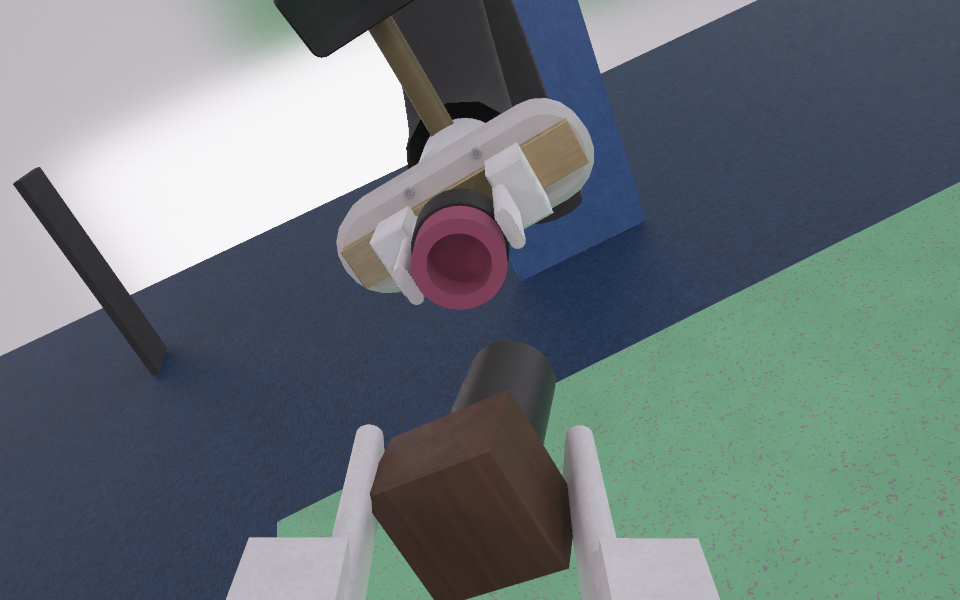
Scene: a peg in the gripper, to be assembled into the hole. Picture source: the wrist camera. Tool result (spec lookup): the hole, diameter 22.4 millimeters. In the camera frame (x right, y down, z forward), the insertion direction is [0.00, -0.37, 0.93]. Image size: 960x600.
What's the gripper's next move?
Tilt the peg's rear end 12° to the right, pivoting on its tip. Move the peg 15 mm to the left and 6 mm nearer to the camera. Then slide it straight in.

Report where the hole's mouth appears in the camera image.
(459, 265)

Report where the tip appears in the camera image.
(512, 379)

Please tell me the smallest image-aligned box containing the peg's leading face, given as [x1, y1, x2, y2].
[469, 340, 555, 417]

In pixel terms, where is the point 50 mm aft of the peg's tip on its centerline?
(471, 508)

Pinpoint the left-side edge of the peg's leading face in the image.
(469, 376)

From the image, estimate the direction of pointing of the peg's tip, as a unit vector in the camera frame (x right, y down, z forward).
[0.20, -0.39, 0.90]

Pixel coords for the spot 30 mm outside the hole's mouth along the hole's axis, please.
(457, 297)

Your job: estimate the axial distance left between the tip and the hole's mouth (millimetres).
72 mm

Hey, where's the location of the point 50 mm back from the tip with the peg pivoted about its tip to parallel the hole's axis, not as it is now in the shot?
(523, 505)

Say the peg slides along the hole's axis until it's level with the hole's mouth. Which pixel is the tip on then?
(502, 279)

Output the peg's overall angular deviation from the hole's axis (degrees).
12°
